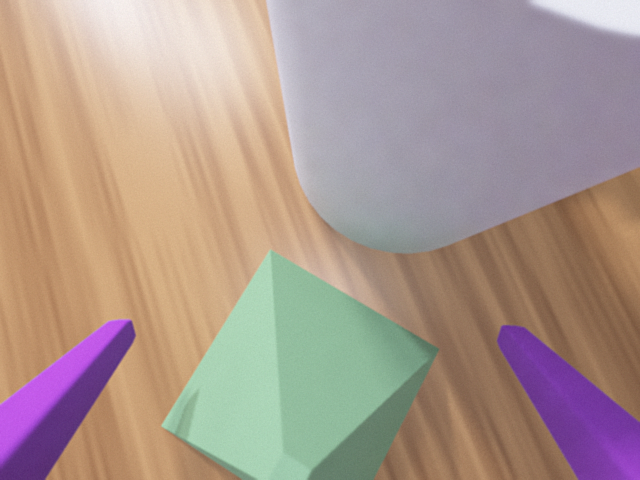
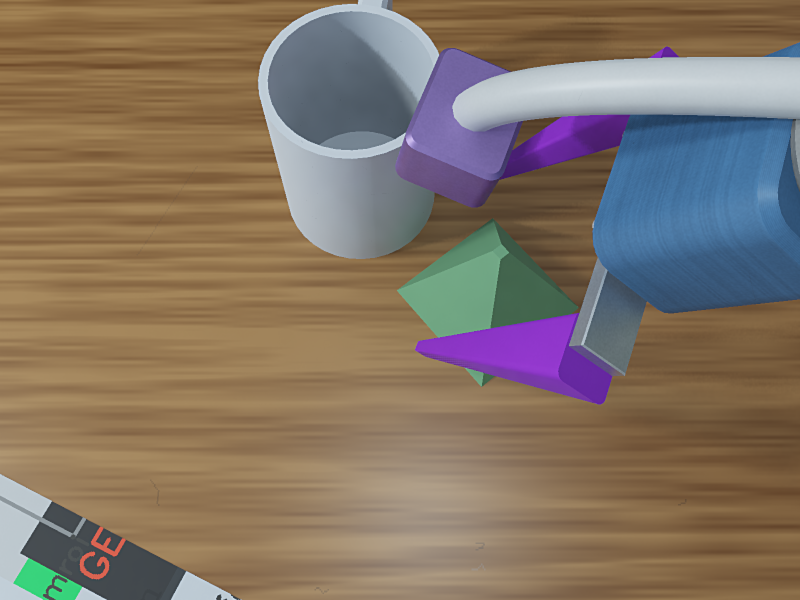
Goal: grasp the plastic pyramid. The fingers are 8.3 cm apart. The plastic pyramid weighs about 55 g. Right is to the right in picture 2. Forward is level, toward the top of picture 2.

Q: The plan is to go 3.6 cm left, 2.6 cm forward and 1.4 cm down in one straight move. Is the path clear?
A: No.
